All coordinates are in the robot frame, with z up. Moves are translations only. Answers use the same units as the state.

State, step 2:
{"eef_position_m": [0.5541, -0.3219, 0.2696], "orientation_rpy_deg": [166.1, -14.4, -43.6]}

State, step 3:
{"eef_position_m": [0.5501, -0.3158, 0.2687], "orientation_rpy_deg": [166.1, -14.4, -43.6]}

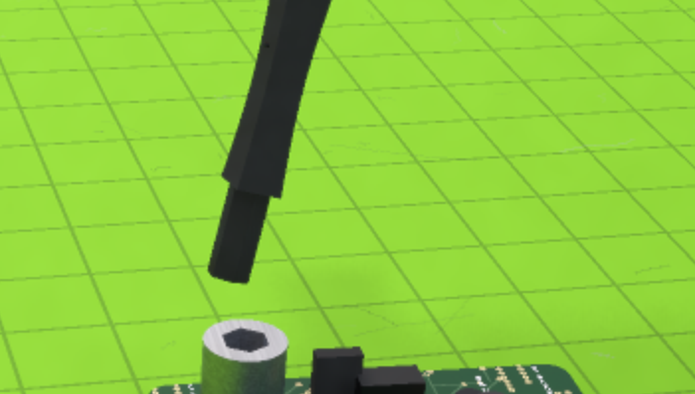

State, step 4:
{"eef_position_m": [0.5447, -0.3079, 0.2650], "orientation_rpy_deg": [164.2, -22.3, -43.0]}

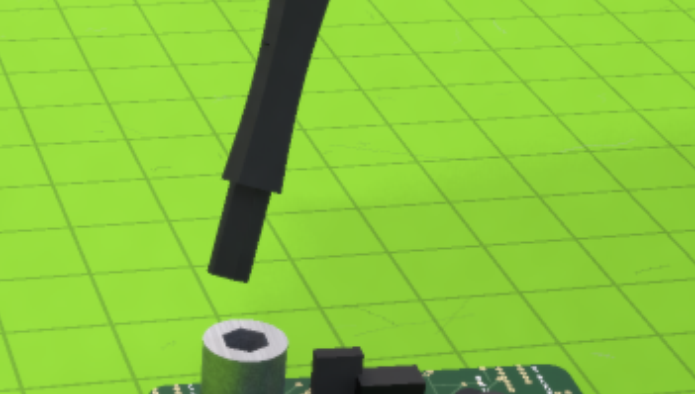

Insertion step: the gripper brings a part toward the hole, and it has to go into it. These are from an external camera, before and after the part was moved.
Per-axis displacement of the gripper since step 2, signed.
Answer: [-0.0094, 0.0140, -0.0046]
